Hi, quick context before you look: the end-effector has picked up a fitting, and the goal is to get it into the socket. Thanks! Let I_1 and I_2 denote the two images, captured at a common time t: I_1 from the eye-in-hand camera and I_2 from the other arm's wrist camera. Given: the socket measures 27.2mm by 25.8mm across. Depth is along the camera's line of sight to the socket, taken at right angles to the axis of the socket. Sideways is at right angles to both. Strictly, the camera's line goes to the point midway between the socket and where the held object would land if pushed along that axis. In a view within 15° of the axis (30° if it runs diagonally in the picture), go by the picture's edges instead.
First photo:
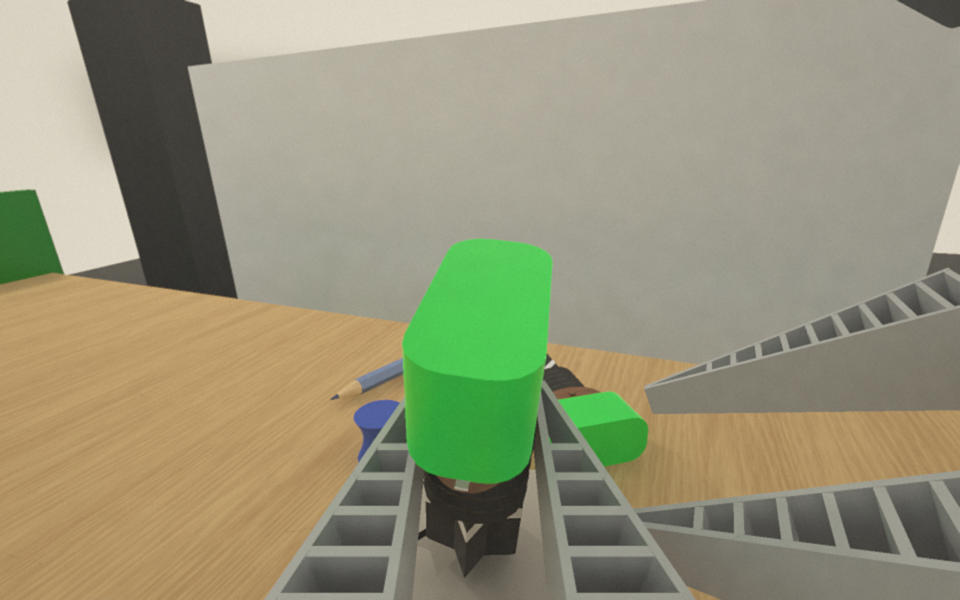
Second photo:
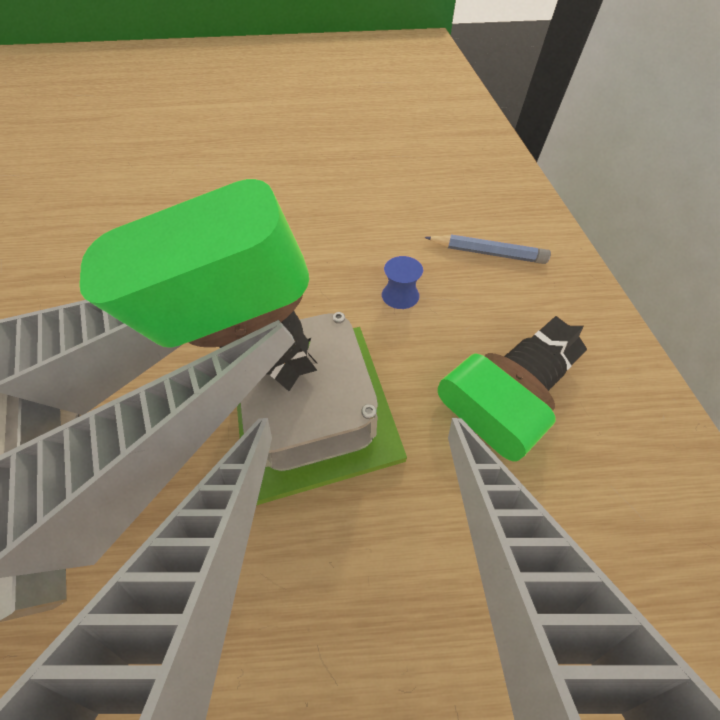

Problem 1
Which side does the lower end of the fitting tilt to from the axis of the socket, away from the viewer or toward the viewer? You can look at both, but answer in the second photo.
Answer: away
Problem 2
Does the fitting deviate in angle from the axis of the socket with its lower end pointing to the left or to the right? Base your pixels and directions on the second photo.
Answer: right
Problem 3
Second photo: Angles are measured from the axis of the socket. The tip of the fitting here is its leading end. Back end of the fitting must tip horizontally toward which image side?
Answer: Right
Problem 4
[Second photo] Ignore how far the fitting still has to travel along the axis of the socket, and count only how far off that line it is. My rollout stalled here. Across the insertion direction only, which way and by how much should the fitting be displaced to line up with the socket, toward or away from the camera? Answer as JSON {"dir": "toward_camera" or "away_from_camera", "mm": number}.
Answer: {"dir": "away_from_camera", "mm": 7}
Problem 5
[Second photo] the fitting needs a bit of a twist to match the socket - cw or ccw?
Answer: cw
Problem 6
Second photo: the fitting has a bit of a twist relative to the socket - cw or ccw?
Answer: ccw
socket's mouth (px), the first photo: (450, 535)
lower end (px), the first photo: (472, 533)
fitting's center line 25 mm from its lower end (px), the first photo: (476, 479)
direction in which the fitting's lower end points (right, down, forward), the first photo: [-0.05, 0.85, 0.52]
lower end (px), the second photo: (292, 364)
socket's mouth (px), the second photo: (292, 355)
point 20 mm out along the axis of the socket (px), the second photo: (284, 330)
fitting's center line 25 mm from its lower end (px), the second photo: (271, 341)
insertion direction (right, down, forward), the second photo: [0.01, 0.55, 0.84]
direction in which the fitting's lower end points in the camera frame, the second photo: [0.16, 0.40, 0.90]
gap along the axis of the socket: 3 mm
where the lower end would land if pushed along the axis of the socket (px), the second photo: (293, 367)
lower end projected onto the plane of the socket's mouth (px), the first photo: (473, 540)
